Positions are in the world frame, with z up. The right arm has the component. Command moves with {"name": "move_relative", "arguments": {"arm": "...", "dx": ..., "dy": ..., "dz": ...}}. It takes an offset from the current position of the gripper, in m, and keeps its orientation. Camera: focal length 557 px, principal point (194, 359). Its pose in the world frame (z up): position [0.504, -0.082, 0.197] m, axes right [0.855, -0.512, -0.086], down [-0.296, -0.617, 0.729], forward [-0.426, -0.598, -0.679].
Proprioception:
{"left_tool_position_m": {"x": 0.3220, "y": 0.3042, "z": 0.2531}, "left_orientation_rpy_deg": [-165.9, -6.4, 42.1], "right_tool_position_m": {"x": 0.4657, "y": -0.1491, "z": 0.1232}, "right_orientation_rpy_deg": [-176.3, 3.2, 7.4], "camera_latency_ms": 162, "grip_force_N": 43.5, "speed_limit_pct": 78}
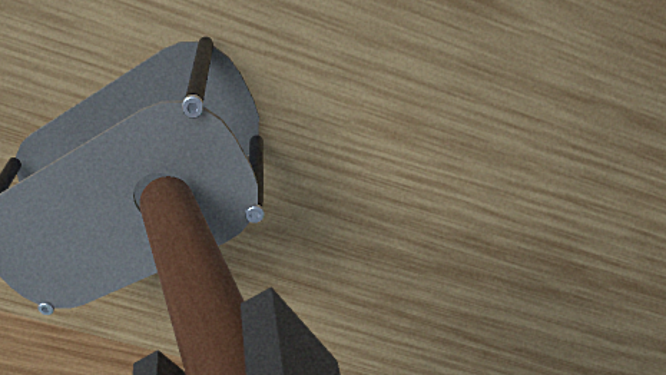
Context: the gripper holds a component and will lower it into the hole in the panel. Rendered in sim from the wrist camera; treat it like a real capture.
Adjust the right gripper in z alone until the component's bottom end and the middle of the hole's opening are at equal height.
{"name": "move_relative", "arguments": {"arm": "right", "dx": 0.0000, "dy": 0.0000, "dz": -0.0032}}
